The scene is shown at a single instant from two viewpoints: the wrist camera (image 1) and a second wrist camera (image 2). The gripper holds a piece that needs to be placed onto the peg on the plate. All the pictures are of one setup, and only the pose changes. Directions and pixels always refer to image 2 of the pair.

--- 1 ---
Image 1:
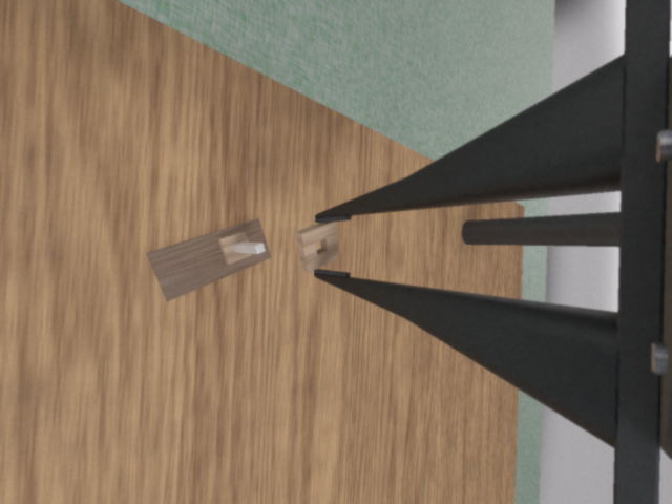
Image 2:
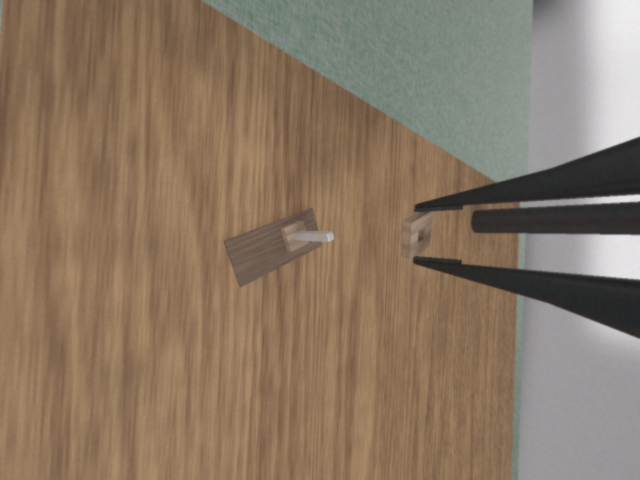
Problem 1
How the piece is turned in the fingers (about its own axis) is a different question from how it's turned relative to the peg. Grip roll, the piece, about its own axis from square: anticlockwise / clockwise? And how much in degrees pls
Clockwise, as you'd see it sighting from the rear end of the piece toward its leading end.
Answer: 21 degrees anticlockwise

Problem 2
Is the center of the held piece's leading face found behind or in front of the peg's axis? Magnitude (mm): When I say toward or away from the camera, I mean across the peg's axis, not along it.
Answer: 2.2 mm in front

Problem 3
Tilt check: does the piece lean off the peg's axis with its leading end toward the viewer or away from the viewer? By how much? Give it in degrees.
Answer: 2 degrees toward

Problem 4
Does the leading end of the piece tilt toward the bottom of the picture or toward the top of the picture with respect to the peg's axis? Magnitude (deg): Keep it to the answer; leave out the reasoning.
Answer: 14 degrees up

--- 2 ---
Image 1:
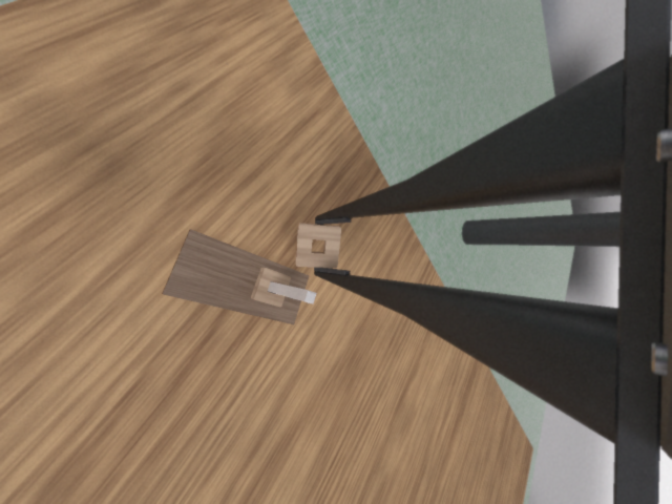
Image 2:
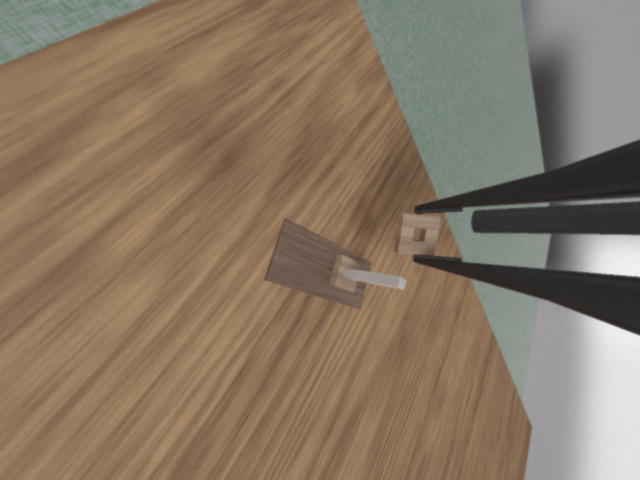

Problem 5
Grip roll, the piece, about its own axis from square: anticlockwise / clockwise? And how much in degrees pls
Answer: 3 degrees clockwise

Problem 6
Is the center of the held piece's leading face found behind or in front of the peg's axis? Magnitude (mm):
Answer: 5.1 mm in front

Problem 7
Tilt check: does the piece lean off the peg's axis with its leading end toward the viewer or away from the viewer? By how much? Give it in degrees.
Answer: 30 degrees away

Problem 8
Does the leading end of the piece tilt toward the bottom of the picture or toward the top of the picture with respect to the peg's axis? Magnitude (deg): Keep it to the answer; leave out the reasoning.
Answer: 12 degrees up

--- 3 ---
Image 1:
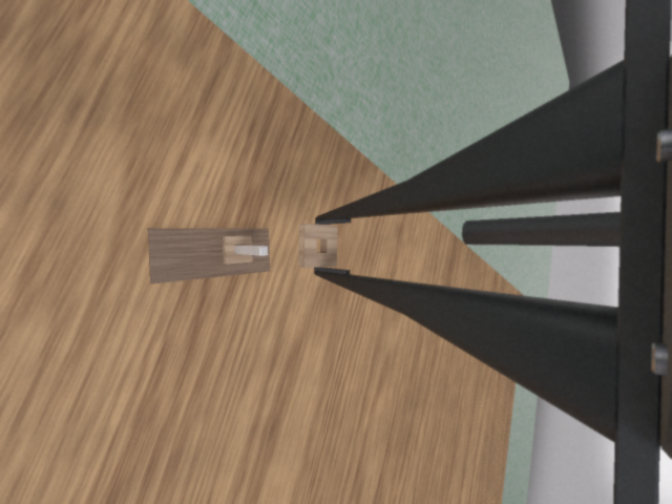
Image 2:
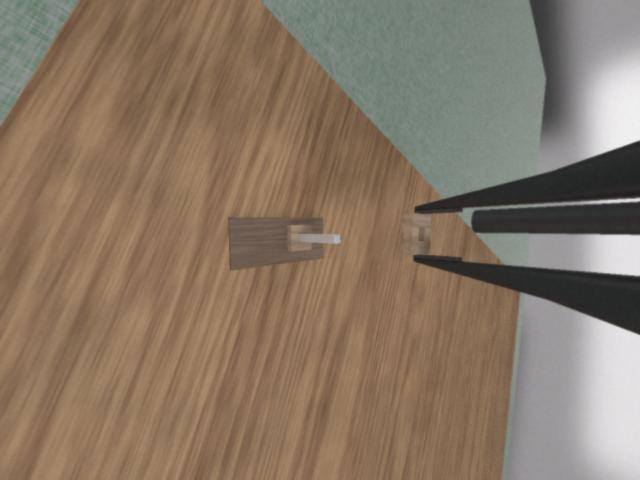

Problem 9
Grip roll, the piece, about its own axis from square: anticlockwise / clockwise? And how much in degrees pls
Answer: 0 degrees

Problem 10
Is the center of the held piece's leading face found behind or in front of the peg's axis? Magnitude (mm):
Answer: 0.4 mm in front

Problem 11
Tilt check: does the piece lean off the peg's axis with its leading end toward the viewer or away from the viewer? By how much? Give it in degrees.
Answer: 2 degrees toward

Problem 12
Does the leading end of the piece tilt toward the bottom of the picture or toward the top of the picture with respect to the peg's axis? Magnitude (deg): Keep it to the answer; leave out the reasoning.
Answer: 0 degrees

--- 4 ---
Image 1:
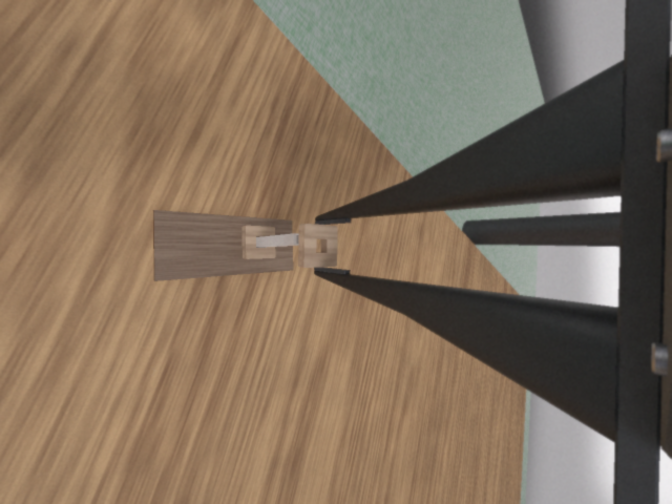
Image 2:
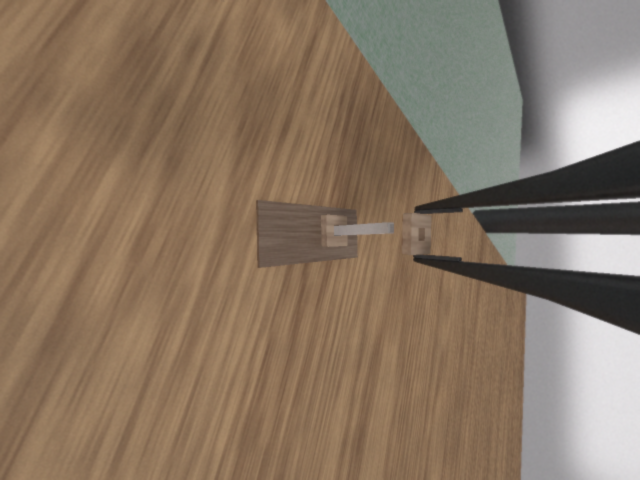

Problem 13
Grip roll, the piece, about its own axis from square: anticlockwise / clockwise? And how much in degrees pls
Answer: 0 degrees

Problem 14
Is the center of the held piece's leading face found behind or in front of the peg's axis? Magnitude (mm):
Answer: 1.2 mm behind

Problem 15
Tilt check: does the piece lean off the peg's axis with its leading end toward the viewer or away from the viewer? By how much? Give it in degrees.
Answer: 3 degrees away

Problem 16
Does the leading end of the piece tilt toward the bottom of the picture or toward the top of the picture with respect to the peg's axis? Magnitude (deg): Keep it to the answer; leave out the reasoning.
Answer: 2 degrees up

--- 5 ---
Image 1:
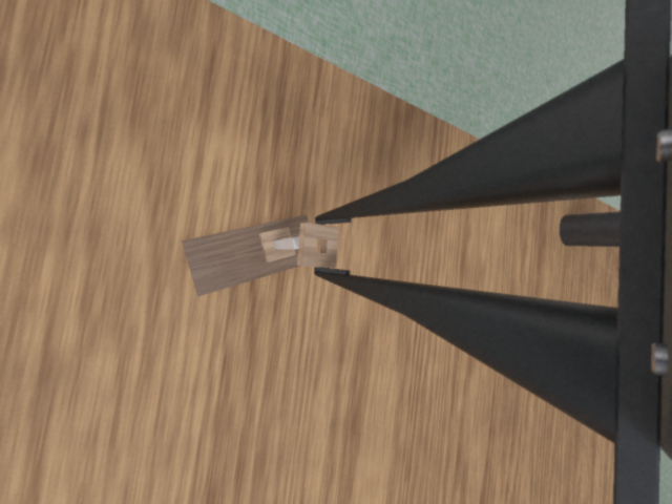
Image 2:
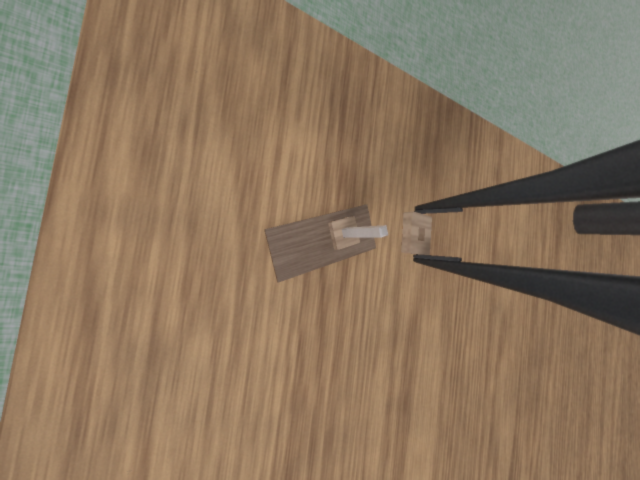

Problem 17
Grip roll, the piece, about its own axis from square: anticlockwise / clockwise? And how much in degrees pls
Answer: 4 degrees clockwise

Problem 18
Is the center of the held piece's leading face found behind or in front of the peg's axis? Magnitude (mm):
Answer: 1.5 mm behind

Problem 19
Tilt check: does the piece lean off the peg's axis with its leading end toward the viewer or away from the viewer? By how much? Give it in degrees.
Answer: 14 degrees toward

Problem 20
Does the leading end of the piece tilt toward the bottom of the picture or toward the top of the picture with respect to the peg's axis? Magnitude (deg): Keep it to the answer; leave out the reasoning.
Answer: 2 degrees up
